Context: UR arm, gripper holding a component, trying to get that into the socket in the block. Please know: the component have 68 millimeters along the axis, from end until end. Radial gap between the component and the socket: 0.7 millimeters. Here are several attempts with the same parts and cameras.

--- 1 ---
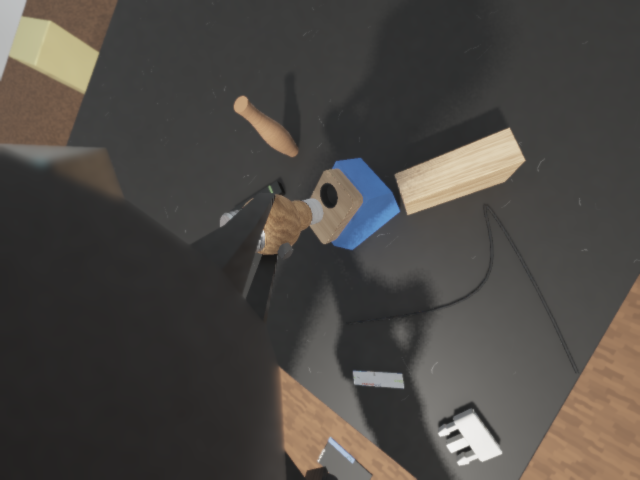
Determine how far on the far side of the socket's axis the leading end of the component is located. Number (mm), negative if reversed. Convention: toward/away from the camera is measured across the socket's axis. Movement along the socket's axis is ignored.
-8.7
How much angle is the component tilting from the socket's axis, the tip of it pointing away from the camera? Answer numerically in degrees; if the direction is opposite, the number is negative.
2
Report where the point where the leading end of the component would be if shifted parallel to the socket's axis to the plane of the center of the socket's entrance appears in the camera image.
[337, 203]

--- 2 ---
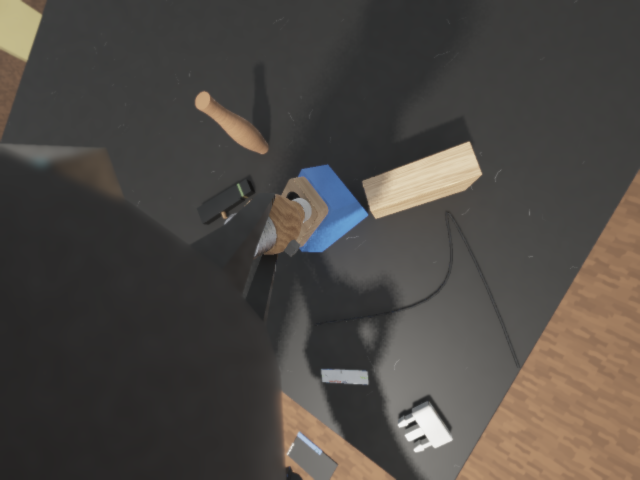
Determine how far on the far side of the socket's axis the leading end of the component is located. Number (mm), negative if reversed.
-11.4
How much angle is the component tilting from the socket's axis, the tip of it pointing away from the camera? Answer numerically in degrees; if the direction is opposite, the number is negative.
17
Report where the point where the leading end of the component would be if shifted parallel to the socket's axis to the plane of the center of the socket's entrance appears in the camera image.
[304, 208]

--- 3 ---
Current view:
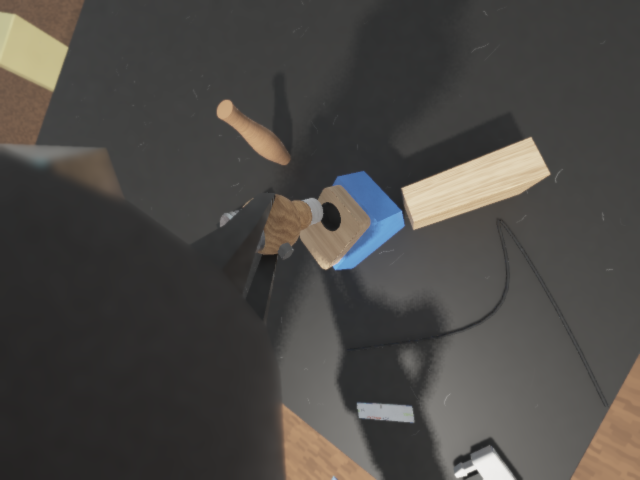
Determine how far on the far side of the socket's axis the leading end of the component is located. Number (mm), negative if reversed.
12.0
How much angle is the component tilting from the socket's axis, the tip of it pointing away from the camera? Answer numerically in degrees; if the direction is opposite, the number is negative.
0
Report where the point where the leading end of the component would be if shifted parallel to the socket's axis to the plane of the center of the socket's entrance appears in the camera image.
[316, 209]

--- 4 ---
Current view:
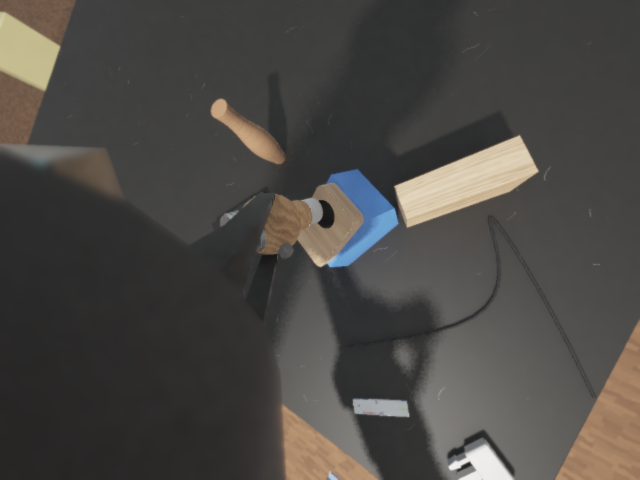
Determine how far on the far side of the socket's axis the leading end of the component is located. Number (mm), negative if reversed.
8.2
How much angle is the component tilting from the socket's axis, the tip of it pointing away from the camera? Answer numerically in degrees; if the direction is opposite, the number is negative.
0
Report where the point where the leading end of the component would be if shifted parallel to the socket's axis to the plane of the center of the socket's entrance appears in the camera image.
[314, 209]

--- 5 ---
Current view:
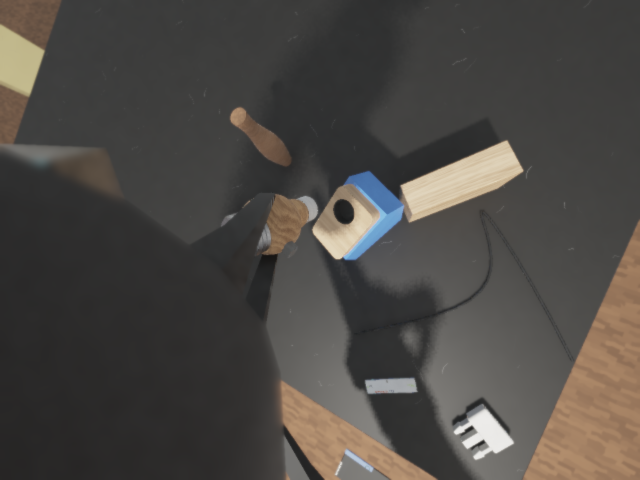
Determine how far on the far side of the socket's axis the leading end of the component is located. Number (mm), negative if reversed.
9.0
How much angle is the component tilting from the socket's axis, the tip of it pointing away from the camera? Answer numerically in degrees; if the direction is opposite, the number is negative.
4
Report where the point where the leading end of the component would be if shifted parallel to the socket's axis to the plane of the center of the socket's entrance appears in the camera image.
[330, 200]
